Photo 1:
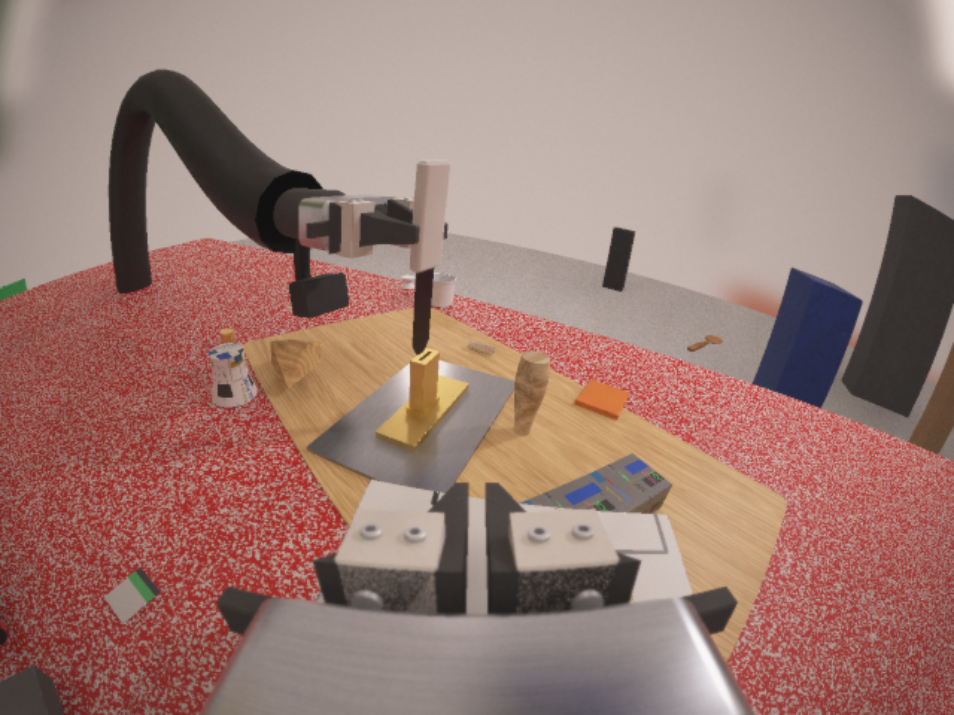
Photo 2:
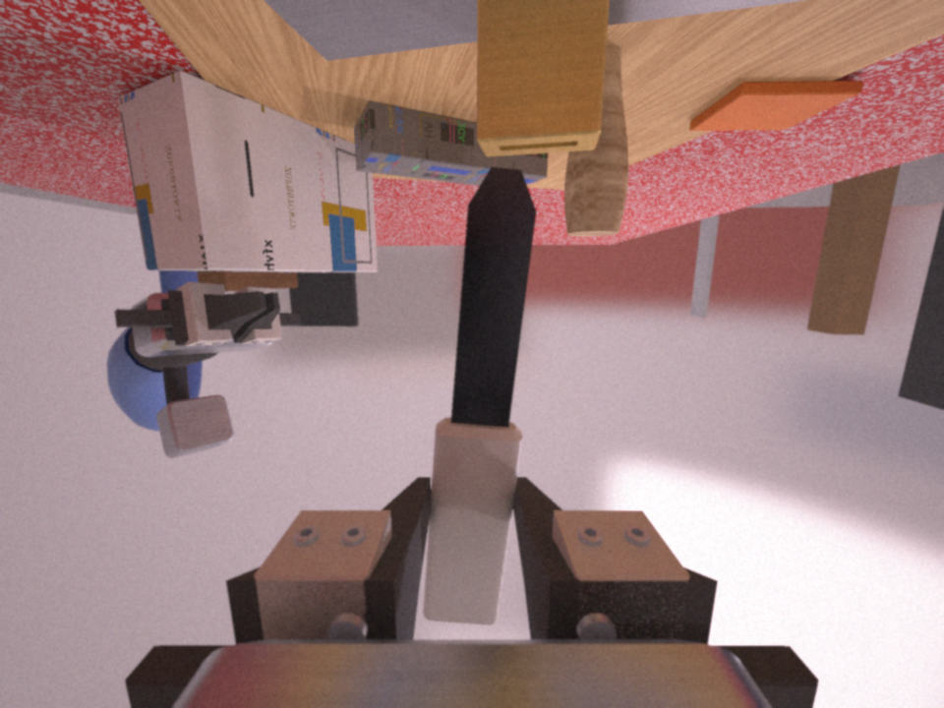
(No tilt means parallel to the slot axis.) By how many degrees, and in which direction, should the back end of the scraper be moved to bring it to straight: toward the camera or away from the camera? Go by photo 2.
4°, toward the camera
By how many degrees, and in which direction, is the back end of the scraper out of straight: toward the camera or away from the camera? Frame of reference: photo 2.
4°, away from the camera
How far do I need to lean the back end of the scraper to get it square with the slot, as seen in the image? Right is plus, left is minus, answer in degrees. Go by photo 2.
6°
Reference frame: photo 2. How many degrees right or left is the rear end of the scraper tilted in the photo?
6° left.
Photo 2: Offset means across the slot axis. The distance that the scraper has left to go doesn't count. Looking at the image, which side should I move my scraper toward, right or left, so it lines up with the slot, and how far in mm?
Right, 6.6 mm
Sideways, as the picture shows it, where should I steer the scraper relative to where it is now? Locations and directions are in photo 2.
Further right
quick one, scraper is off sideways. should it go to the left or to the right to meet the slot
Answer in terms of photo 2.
to the right
